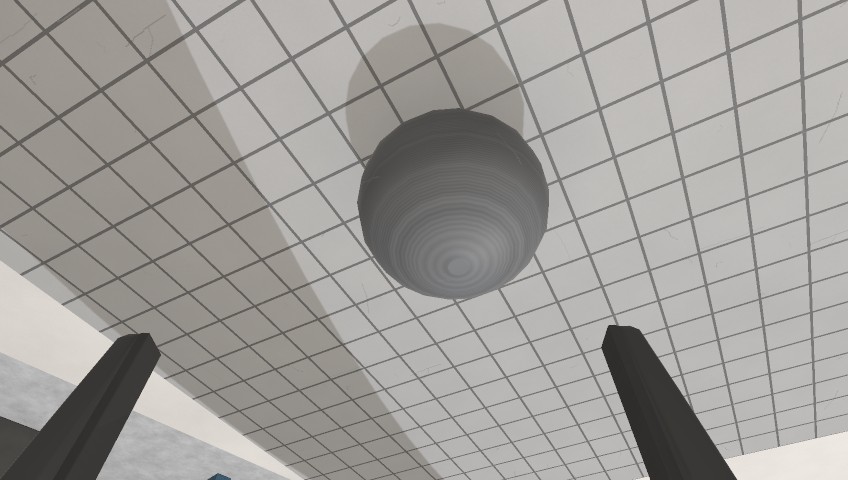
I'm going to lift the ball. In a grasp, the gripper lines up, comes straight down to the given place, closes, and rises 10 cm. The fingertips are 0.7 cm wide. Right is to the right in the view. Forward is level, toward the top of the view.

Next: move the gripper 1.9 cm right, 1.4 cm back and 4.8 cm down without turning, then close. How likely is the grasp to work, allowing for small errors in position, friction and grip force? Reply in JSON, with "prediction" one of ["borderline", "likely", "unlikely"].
{"prediction": "unlikely"}

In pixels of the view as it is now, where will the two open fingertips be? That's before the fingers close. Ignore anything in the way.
(304, 247) and (609, 241)

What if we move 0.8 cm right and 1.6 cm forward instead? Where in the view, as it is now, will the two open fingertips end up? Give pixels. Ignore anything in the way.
(172, 285) and (669, 276)

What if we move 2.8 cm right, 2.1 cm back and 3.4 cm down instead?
(329, 298) and (649, 292)
